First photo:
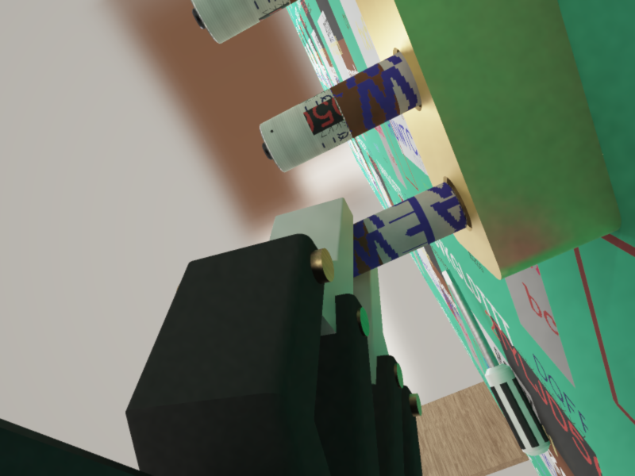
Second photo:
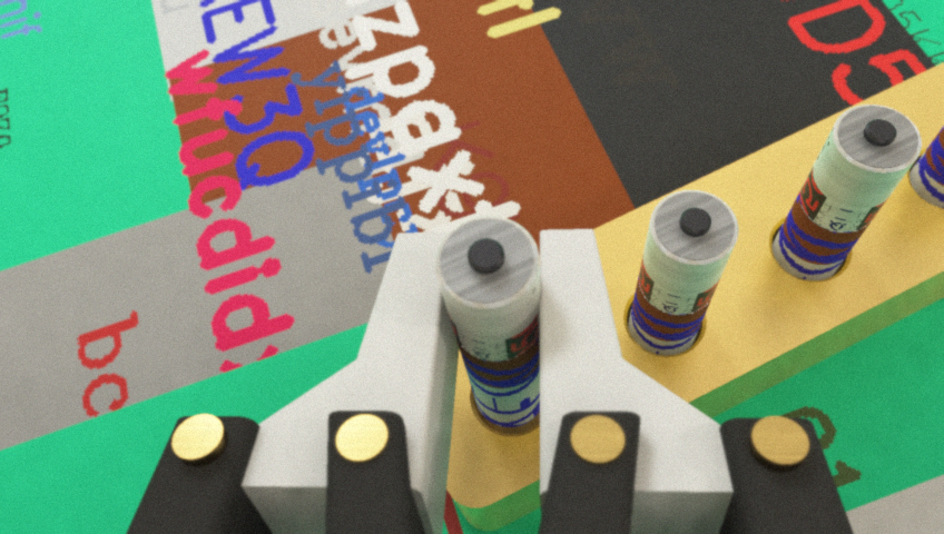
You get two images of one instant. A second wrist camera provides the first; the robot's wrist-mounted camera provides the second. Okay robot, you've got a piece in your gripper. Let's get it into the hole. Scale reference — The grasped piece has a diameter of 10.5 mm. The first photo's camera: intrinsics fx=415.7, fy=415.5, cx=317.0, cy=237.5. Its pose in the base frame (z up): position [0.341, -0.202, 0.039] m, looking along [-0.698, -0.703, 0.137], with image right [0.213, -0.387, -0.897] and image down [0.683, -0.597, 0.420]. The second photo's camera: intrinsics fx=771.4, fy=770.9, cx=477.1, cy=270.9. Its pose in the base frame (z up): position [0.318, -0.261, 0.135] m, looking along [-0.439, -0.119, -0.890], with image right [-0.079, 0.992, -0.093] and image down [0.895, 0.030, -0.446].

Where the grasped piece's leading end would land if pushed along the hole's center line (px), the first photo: (456, 203)
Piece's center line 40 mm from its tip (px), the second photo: (489, 276)
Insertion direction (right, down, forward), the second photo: [0.09, 0.45, 0.89]
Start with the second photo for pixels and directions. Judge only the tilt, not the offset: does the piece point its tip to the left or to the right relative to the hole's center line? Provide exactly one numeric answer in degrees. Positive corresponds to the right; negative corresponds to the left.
0
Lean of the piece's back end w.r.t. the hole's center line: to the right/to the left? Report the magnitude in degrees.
0 degrees
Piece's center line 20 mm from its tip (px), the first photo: (367, 244)
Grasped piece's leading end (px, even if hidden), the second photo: (509, 393)
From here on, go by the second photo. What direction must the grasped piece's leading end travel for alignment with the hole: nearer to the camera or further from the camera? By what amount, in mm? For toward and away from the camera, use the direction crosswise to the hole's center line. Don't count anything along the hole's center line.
0 mm
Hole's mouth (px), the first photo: (457, 203)
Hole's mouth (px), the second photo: (511, 395)
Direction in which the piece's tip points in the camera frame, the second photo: [0.09, 0.45, 0.89]
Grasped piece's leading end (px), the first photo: (456, 204)
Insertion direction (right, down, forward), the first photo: [0.90, -0.42, -0.14]
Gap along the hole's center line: 0 mm
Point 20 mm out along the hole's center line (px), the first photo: (368, 244)
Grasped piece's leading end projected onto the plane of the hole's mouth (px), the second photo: (509, 394)
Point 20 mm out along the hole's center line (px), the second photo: (502, 348)
